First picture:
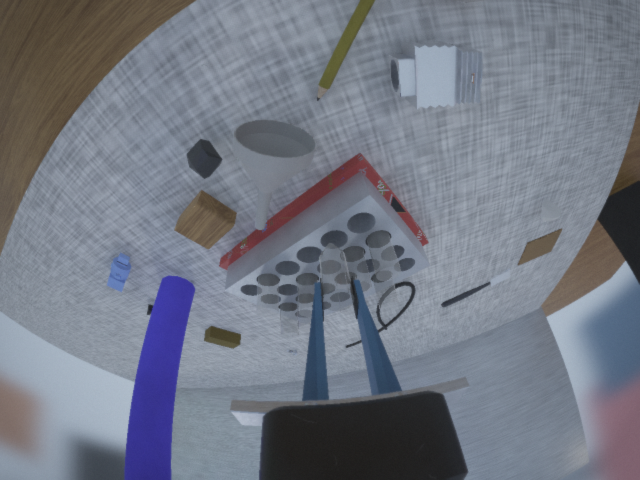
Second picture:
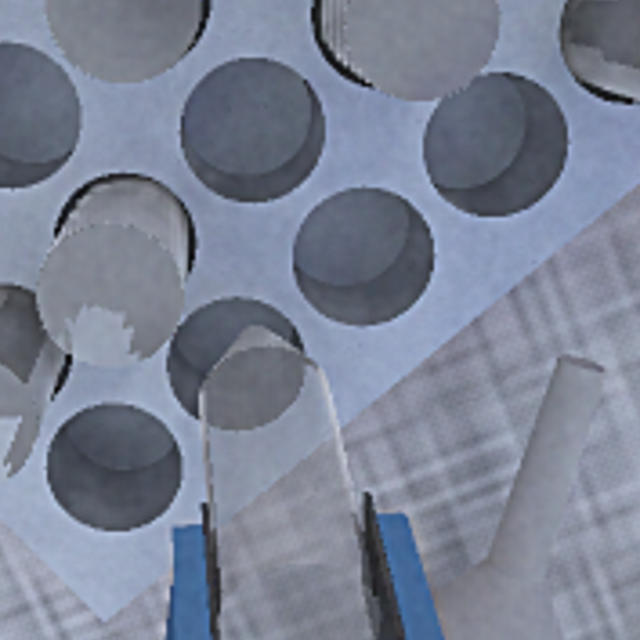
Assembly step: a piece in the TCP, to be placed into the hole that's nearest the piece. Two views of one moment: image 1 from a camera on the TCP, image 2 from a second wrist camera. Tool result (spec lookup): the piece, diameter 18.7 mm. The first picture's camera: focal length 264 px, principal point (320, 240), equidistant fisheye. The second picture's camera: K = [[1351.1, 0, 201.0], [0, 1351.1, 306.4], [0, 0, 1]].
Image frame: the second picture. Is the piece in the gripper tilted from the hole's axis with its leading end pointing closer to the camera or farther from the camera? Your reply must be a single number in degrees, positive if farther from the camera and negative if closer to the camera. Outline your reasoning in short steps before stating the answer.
If it were straight, the piece would be seen about 16° from end-on
It's seen about 33° from end-on
Its back end leans 33 - 16 = 17° farther from the camera, so its leading end points closer to the camera
=> -17
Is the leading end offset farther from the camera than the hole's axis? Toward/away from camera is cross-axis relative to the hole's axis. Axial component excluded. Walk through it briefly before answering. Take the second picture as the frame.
The second picture: leading end at (255, 337), hole at (236, 365)
The first picture: leading end at (330, 245), hole at (334, 239)
Let g be the gap along the axis, d the offset away from the second picture's camera, and s the offset to the right in the second picture
s ≈ 3.3 mm
In the second picture it looks -3.9 mm out along the axis: 0.29 g + 0.96 d - 0.03 s = -3.9
In the first picture it looks 3.8 mm out along the axis: 0.75 g - 0.66 d - 0.04 s = 3.8
Solving: g = 1.4 mm, d = -4.4 mm
=> No
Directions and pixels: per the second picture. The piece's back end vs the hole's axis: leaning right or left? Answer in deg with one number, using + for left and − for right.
-1
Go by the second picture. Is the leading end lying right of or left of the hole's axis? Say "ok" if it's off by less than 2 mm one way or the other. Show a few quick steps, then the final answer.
Leading end at (255, 337), hole at (236, 365)
Gap along the axis ≈ 1.4 mm
Pushed straight in, it lands at (255, 335)
Its miss has a component of 21.8 px right
Scale that way ≈ 6.55 px/mm
Offset = 21.8 / 6.55 = 3.3 mm
=> Right
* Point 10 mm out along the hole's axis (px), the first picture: (336, 249)
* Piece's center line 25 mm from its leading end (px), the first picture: (333, 264)
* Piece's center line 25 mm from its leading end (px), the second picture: (270, 436)
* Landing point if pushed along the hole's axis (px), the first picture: (330, 244)
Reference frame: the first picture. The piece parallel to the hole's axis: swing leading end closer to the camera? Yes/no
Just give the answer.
Yes
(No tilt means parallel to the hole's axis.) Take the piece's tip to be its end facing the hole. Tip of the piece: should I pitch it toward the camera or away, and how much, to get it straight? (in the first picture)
Toward, 17°
